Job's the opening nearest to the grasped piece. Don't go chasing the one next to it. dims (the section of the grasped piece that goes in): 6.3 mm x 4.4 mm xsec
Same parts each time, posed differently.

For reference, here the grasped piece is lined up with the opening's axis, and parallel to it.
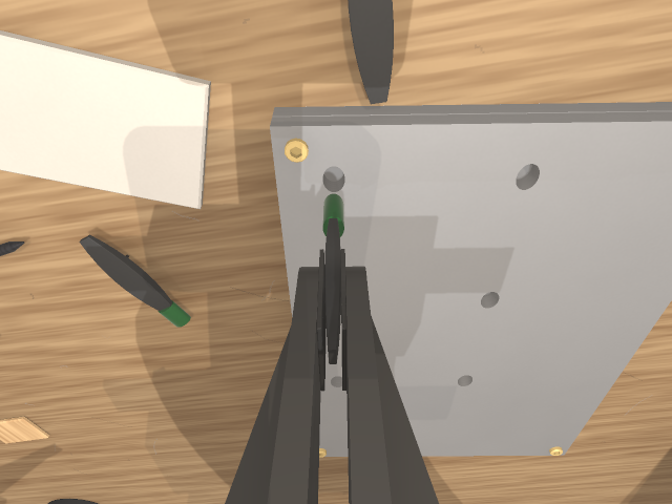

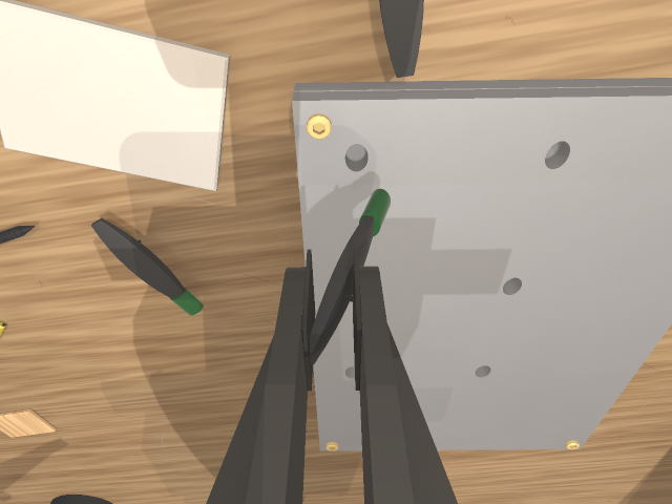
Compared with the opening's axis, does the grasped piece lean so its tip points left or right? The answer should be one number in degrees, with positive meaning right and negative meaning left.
21

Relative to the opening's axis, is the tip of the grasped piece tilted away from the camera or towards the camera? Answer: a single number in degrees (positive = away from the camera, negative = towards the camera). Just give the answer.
-3
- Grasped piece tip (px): (381,199)
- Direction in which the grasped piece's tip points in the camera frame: [0.34, -0.69, 0.64]
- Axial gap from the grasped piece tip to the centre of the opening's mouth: 12 mm

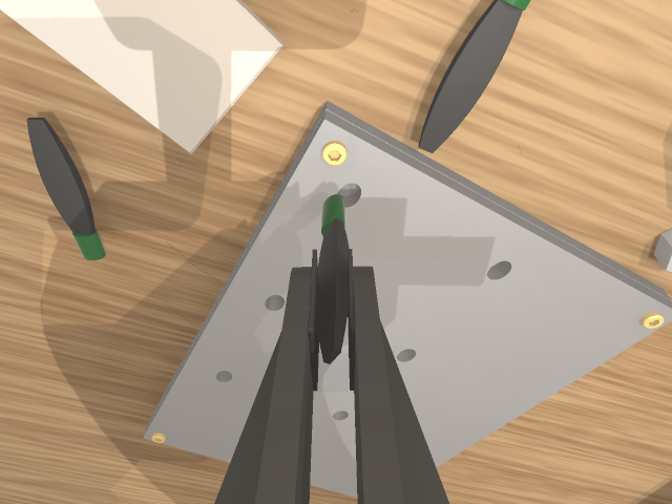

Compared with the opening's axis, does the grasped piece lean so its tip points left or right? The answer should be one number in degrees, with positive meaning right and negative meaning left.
-2

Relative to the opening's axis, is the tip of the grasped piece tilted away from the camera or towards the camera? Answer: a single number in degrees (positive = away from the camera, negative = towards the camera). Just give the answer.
-1
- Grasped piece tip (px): (333,205)
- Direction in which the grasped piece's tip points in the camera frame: [0.00, -0.66, 0.76]
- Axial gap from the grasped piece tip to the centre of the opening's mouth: 7 mm

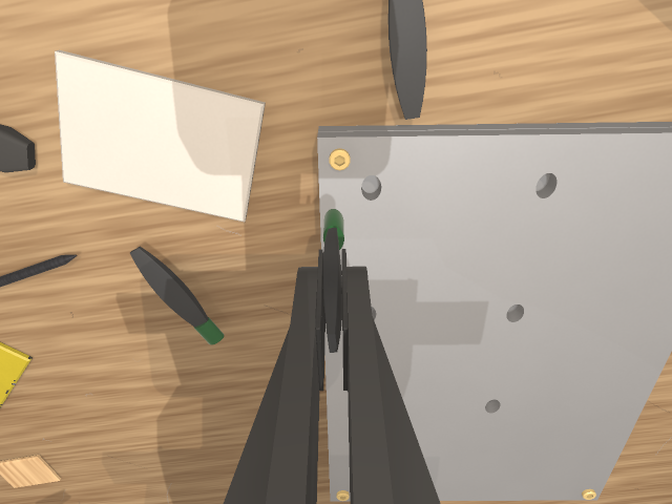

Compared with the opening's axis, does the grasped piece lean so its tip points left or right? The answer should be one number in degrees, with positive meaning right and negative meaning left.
0

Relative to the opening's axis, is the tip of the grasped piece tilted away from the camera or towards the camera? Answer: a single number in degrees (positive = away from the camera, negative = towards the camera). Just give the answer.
0
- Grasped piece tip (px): (333,220)
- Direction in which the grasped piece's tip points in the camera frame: [0.00, -0.51, 0.86]
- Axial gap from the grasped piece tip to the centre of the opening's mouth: 20 mm

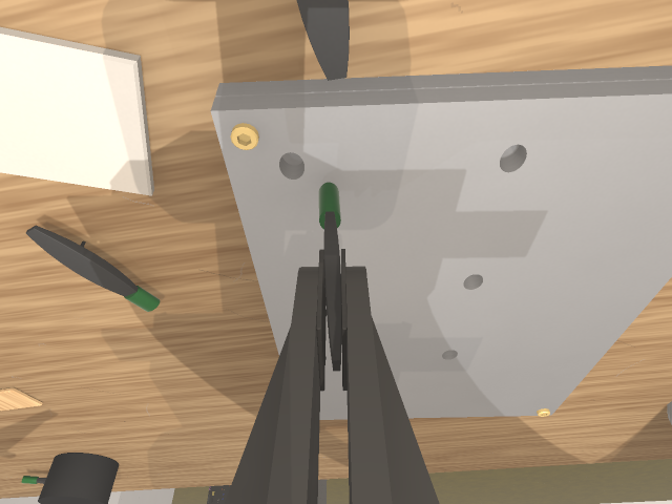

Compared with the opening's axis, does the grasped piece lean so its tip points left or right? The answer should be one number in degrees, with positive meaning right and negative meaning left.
-2

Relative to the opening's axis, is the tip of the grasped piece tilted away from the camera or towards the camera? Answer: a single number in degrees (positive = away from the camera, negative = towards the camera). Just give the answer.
0
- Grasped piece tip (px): (328,192)
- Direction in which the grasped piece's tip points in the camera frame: [-0.04, -0.76, 0.65]
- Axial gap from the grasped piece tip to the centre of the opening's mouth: 3 mm

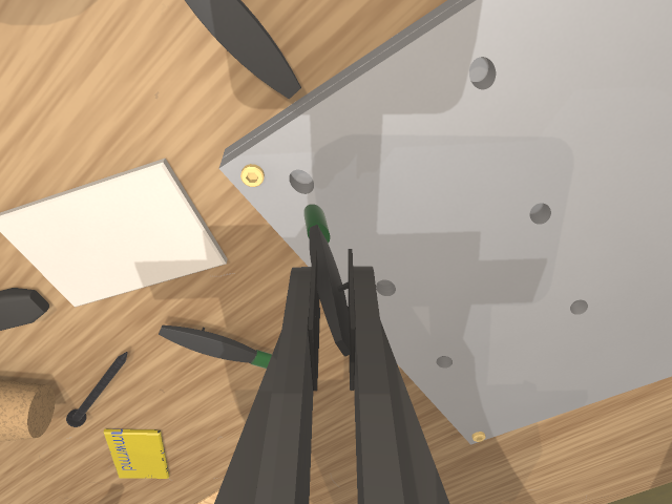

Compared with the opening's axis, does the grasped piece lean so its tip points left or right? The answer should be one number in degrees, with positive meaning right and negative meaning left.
-5

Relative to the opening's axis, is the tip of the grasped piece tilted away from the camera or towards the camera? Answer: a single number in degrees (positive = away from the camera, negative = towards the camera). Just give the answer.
4
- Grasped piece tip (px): (314,215)
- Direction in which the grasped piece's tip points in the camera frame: [-0.15, -0.57, 0.81]
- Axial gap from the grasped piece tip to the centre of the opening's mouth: 11 mm

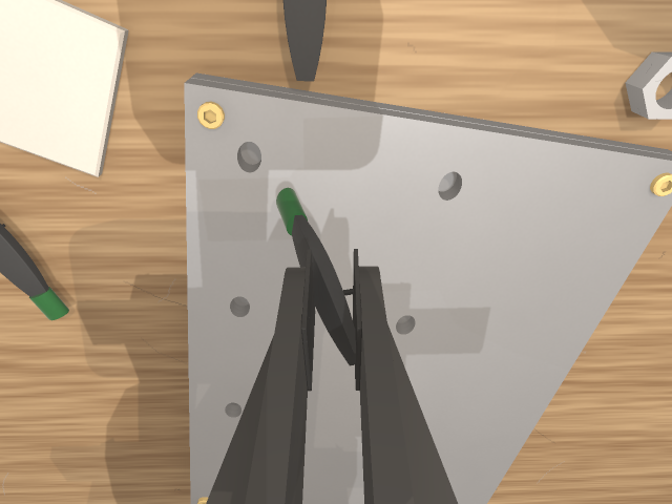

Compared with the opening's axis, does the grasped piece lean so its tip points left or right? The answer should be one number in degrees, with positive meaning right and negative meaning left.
-22

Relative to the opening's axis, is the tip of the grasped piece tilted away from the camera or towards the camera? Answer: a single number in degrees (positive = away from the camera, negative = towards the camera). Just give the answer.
-9
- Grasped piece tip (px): (285,198)
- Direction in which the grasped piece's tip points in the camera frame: [-0.34, -0.70, 0.63]
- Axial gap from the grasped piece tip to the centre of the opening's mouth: 8 mm

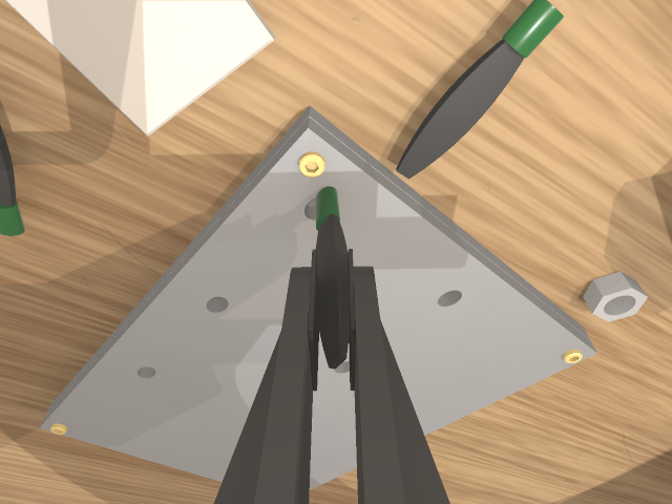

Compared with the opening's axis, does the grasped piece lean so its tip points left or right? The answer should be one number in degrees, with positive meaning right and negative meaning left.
-3

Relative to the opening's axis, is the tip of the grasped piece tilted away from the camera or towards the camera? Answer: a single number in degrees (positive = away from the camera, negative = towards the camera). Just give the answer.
-5
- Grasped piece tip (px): (326,196)
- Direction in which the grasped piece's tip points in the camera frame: [-0.06, -0.73, 0.68]
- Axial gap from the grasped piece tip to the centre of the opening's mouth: 1 mm
